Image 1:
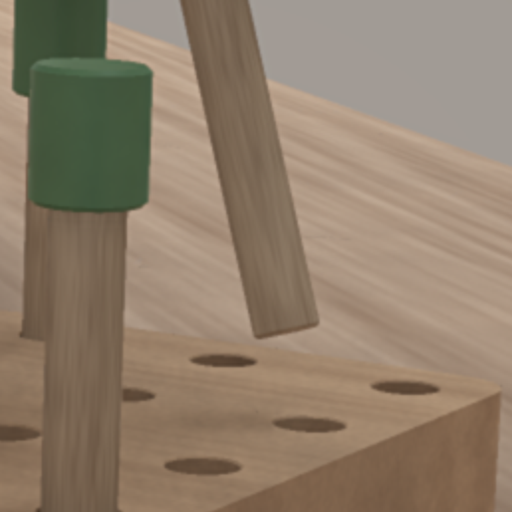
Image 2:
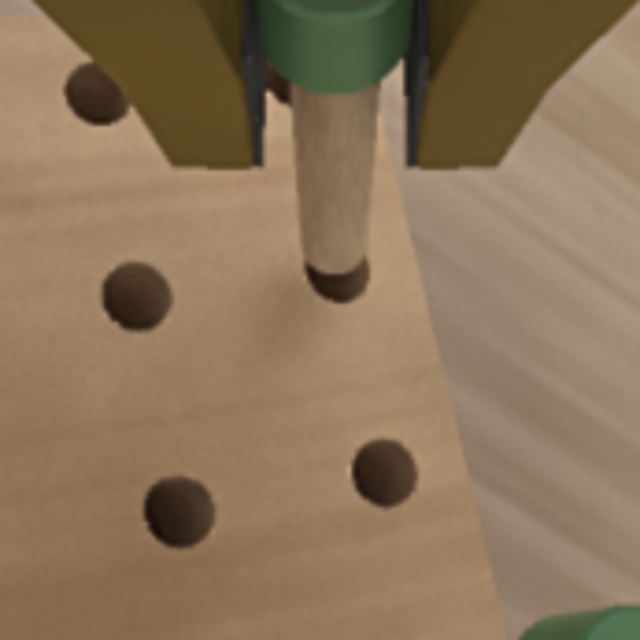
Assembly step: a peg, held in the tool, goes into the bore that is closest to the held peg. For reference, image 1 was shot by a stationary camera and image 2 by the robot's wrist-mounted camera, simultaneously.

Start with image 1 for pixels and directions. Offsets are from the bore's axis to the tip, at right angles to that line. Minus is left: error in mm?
-3 mm

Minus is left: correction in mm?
3 mm

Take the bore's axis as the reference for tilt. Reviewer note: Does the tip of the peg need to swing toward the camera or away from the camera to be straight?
The tip needs to swing 13° away from the camera.

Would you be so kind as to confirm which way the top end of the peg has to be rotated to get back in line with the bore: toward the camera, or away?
Toward

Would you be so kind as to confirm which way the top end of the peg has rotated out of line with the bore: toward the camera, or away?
Away

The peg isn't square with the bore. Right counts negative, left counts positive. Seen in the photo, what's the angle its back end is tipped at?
15°

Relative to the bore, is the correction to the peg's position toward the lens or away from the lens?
Toward the lens

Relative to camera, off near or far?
Far

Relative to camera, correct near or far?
Near
